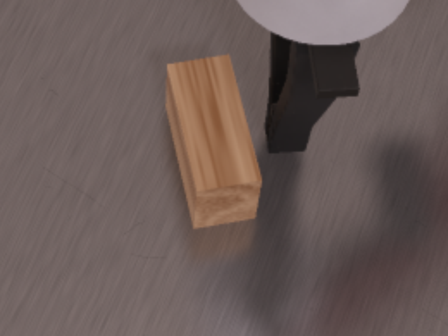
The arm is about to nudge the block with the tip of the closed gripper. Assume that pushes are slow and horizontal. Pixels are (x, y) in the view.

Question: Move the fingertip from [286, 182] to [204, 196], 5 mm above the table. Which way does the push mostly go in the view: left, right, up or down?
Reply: left

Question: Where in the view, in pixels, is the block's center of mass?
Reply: [211, 141]

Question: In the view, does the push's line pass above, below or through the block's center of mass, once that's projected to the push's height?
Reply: Below it

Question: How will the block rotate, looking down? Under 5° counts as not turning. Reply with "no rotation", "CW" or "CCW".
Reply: CW
